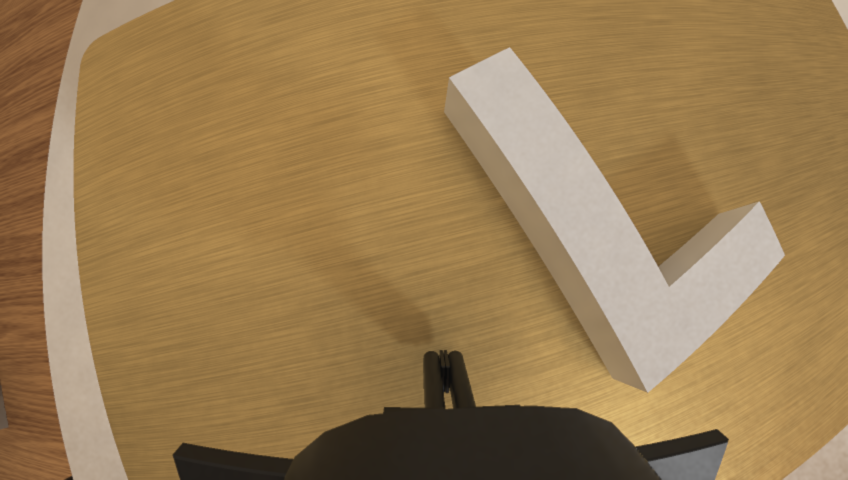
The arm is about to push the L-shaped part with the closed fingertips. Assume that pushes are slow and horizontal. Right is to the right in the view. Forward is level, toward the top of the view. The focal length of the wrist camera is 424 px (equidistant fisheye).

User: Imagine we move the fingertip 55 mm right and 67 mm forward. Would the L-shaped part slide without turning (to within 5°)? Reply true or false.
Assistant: false

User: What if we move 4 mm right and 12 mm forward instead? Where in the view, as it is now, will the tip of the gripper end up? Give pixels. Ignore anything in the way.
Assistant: (453, 330)

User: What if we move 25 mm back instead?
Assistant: (442, 426)
